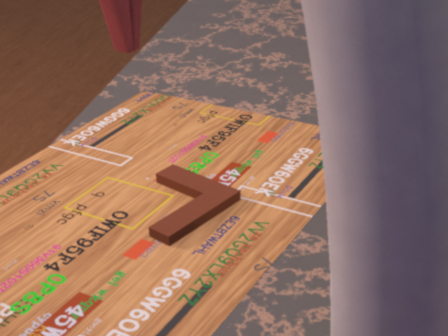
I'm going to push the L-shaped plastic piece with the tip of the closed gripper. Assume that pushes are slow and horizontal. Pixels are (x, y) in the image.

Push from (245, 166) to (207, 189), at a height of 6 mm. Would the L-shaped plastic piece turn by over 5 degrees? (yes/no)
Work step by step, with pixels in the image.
In the image, it goes mostly left.
The center of mass is at (192, 200).
The push's line passes through the center of mass.
Pushing left, through the center of mass, slides it with almost no turn.
Answer: no
